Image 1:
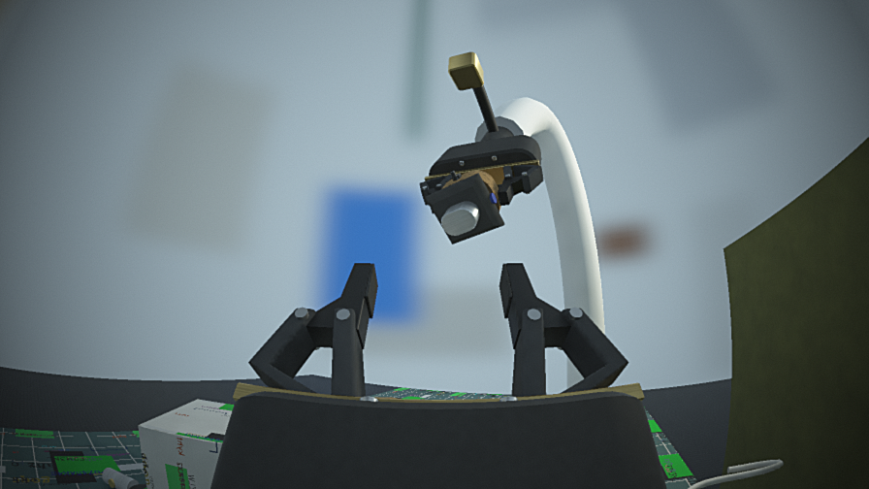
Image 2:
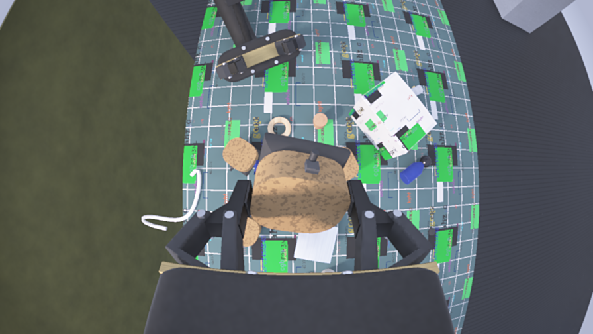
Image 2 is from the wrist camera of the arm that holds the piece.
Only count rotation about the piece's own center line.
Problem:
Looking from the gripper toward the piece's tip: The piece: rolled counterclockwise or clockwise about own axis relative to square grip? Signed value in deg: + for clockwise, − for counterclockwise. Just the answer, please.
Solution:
15
